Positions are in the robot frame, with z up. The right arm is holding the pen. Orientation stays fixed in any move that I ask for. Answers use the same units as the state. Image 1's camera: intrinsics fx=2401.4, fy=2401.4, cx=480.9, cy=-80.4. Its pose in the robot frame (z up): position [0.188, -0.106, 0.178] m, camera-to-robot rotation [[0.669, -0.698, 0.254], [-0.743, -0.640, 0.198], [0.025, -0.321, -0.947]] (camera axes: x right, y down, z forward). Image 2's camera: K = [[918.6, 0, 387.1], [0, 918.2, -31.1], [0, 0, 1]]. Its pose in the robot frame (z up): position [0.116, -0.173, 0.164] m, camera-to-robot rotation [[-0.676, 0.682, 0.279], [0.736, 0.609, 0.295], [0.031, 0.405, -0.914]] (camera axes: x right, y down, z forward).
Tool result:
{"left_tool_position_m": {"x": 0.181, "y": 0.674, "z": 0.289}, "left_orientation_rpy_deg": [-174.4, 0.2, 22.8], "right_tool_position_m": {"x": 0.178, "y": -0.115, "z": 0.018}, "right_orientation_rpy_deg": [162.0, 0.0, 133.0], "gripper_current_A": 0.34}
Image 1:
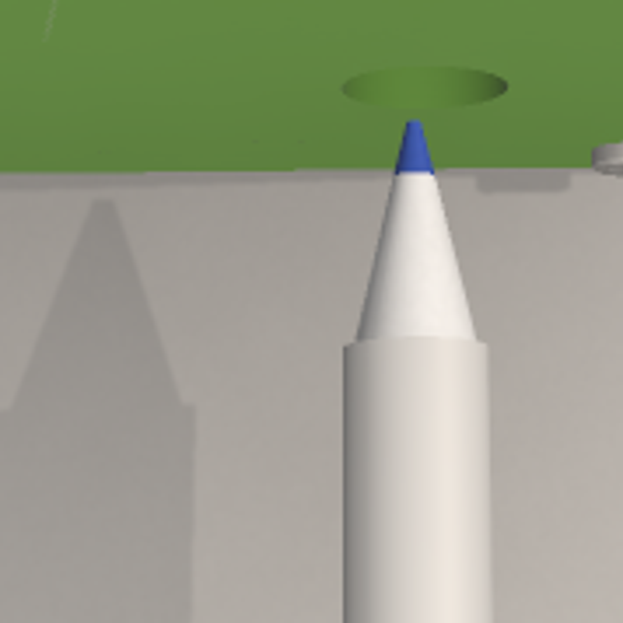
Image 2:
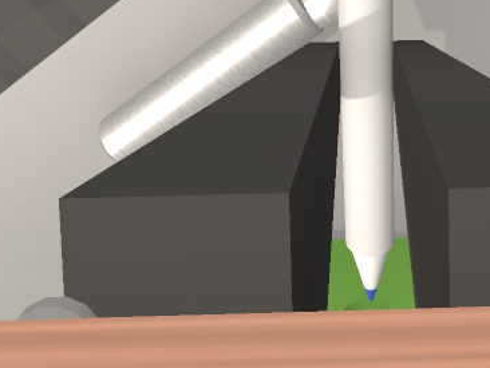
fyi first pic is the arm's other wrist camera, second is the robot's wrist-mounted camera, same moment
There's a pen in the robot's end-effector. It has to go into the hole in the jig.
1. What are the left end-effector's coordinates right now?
{"x": 0.181, "y": 0.674, "z": 0.289}
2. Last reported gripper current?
0.34 A
